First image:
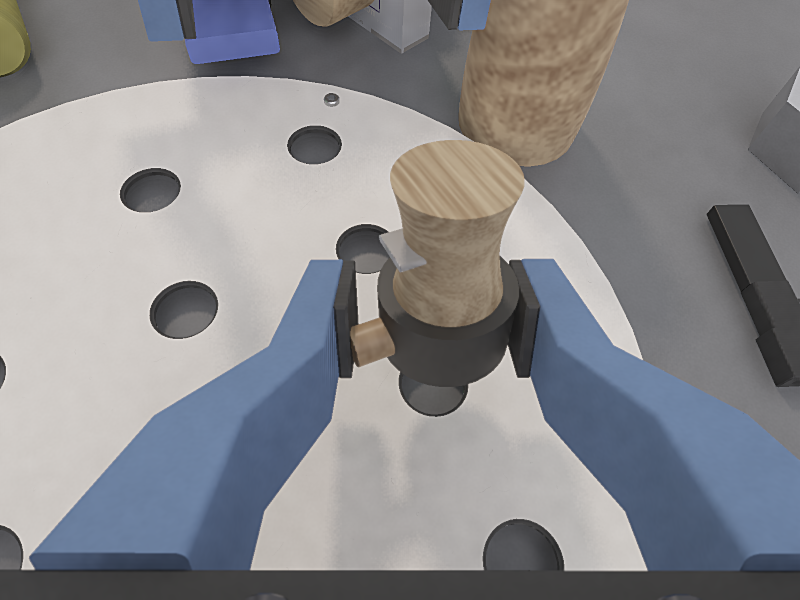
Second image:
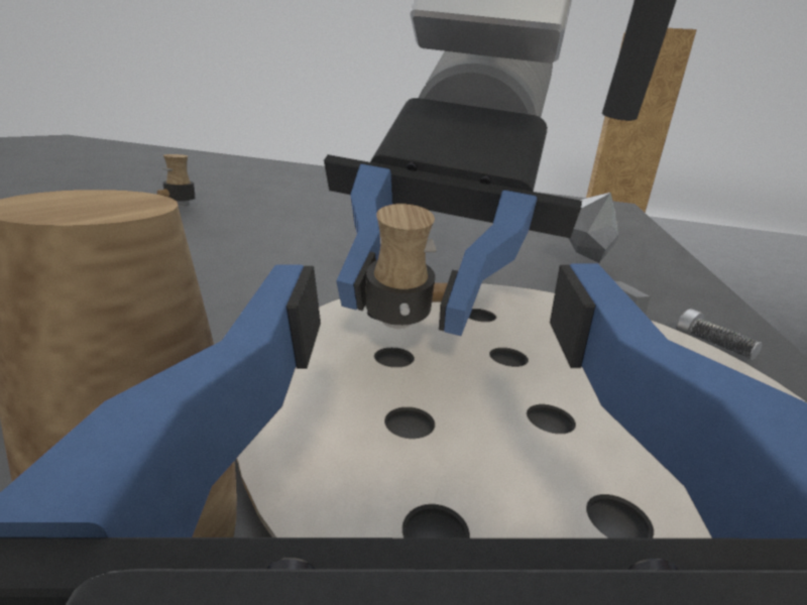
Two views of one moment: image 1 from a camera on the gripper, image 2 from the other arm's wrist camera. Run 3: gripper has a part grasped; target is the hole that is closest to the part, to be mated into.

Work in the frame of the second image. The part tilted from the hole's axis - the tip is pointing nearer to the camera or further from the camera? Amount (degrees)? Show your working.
Tip at [397, 317]
30 mm back along its center line: [402, 252]
If it were straight, that would be at [403, 246]
The difference has a component of 4.9 px nearer to the camera
At about 0.77 px/mm, that's 4.9 / 0.77 = 6.4 mm
Its back end leans asin(6.4 / 30) = 12° that way, so its tip points further from the camera
=> further, 12 degrees

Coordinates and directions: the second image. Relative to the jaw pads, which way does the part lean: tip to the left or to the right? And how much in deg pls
0 degrees

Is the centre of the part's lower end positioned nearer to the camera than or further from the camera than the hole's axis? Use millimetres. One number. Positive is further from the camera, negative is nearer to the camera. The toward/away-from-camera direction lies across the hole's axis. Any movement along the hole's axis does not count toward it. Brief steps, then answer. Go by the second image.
The second image: tip at [397, 317], hole at [394, 357]
The first image: tip at [442, 351], hole at [433, 382]
Let g be the gap along the axis, d the offset away from the second image's camera, and s the offset to the right in the second image
s ≈ 0.0 mm
In the second image it looks 15.7 mm out along the axis: 0.87 g + 0.5 d = 15.7
In the first image it looks 6.8 mm out along the axis: 0.37 g - 0.8 d - 0.48 s = 6.8
Solving: g = 18.1 mm, d = -0.1 mm
=> -0.1
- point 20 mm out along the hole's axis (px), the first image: [443, 348]
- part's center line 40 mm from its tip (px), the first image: [454, 200]
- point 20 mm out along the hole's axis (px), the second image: [397, 313]
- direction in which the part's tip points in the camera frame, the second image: [-0.08, 0.82, 0.57]
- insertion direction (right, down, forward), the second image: [-0.08, 0.92, 0.38]
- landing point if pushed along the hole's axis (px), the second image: [394, 357]
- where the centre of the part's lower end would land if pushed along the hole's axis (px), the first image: [433, 382]
